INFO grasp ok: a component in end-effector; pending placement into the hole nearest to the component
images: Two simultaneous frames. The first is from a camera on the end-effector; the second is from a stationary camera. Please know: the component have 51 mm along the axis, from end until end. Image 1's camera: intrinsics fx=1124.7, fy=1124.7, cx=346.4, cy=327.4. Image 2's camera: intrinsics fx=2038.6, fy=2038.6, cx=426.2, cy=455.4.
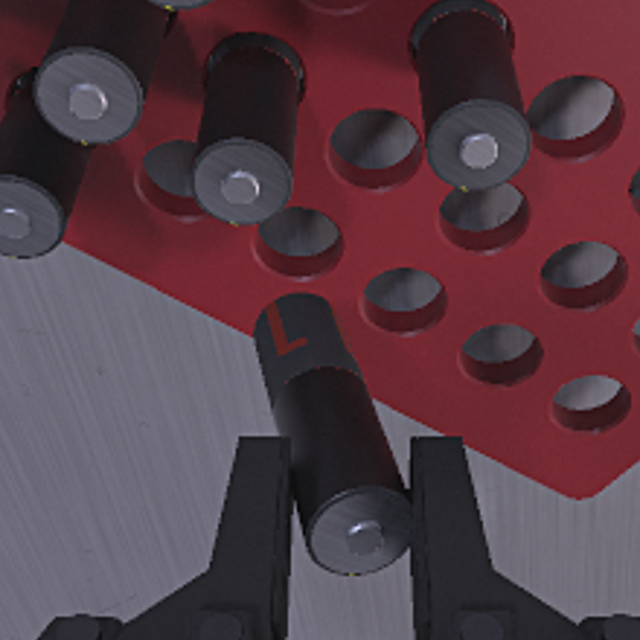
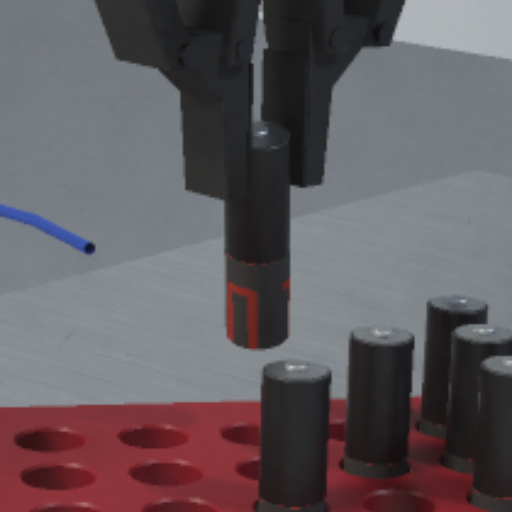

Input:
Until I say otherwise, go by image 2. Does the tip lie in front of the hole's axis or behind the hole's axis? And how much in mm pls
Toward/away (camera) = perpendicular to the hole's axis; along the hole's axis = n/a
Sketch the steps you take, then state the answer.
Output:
Image 2: tip at [257, 334], hole at [255, 433]
Image 1: tip at [297, 330], hole at [297, 244]
Let g be the gap along the axis, d the offset away from image 2's camera, and s the offset to the right in image 2
s ≈ 0.0 mm
In image 2 it looks 22.5 mm out along the axis: 0.94 g + 0.34 d = 22.5
In image 1 it looks 0.7 mm across the axis (right is positive): -0.65 d - 0.76 s = 0.7
Solving: g = 24.3 mm, d = -1.1 mm
Answer: In front, 1.1 mm
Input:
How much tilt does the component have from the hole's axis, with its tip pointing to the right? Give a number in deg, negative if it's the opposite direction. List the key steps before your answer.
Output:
Tip at [257, 334]
50 mm back along its center line: [256, 134]
If it were straight, that would be at [264, 115]
The difference has a component of 7.0 px to the left
At about 4.65 px/mm, that's 7.0 / 4.65 = 1.5 mm
Its back end leans asin(1.5 / 50) = 2° that way, so its tip points to the right
Answer: 2
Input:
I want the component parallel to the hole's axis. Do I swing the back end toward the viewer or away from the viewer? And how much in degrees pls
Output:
Away, 15°
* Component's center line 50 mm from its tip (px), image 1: [362, 534]
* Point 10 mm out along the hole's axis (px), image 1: [295, 279]
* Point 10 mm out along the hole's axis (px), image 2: [256, 392]
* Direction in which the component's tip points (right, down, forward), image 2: [-0.04, 0.82, 0.57]
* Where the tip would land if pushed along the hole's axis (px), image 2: [254, 434]
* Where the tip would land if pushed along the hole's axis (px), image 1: [301, 241]
